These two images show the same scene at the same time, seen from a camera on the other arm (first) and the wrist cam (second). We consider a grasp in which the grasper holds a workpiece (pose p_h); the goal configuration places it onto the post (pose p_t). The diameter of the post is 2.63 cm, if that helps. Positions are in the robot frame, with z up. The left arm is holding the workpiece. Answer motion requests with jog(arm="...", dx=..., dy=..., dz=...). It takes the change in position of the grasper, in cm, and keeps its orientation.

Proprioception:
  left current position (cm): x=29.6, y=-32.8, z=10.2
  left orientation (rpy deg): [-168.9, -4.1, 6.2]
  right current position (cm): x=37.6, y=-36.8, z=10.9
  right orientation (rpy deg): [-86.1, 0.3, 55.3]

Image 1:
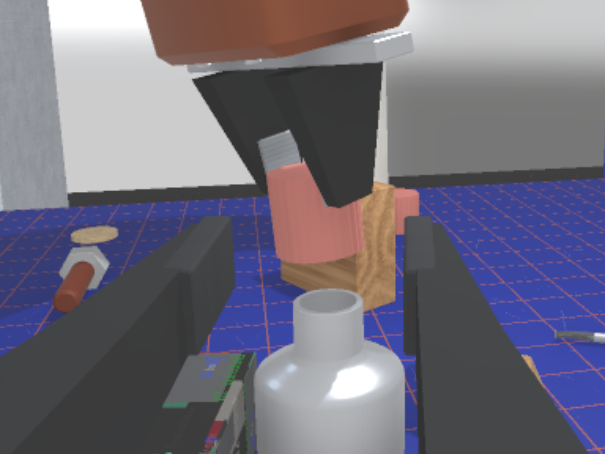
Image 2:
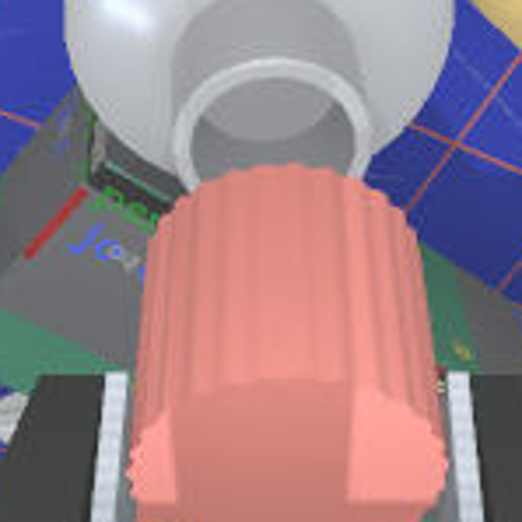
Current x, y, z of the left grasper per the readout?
x=29.6, y=-32.8, z=10.2
